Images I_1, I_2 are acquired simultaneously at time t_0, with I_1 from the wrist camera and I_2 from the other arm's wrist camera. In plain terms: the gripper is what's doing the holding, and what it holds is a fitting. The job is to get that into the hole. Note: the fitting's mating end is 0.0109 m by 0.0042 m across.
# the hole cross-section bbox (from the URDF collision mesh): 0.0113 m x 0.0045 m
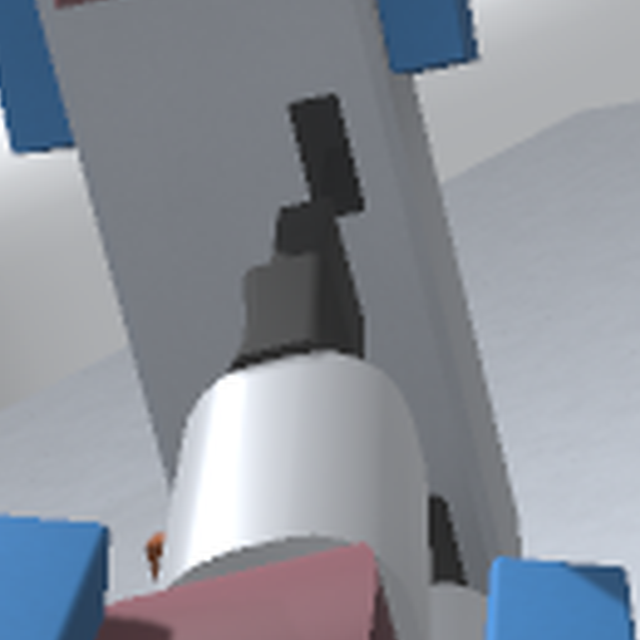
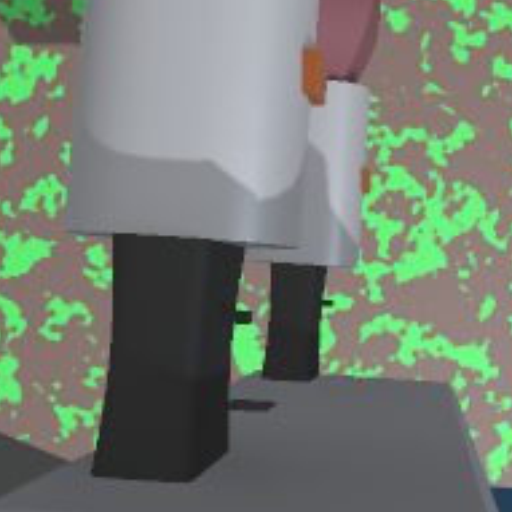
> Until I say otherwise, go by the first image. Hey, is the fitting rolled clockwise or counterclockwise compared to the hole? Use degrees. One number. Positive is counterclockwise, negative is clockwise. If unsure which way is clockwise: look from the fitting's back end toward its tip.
1

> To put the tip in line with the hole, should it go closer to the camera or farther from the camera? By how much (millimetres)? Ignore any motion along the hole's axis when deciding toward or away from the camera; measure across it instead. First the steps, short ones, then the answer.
The first image: tip at x=322, y=264, hole at x=326, y=157
The second image: tip at x=258, y=133, hole at x=249, y=405
Let g be the gap along the axis, d the offset away from the first image's camera, and s the offset to the right in the first image
s ≈ 0.8 mm
In the first image it looks 8.1 mm out along the axis: 0.34 g + 0.94 d - 0.01 s = 8.1
In the second image it looks 26.0 mm out along the axis: 1.0 g + 0.08 d + 0.04 s = 26.0
Solving: g = 26.0 mm, d = -0.8 mm
Final answer: 0.8 mm farther

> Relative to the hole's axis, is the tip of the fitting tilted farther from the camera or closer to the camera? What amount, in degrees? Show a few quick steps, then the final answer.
If it were straight, the fitting would be seen about 23° from end-on
It's seen about 23° from end-on
Its back end leans 23 - 23 = 0°
Final answer: 0°
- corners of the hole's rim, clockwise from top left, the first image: x=286, y=103, x=337, y=92, x=366, y=211, x=316, y=222
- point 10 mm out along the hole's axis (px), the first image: x=320, y=199
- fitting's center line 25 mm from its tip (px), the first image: x=310, y=411
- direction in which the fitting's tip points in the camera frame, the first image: [-0.06, -0.23, 0.97]
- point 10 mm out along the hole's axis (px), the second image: x=257, y=300
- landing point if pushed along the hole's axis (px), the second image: x=236, y=405
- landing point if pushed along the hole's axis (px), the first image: x=337, y=148

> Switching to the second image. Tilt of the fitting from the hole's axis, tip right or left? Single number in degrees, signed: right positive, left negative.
1

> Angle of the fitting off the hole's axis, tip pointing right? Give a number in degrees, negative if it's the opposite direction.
1
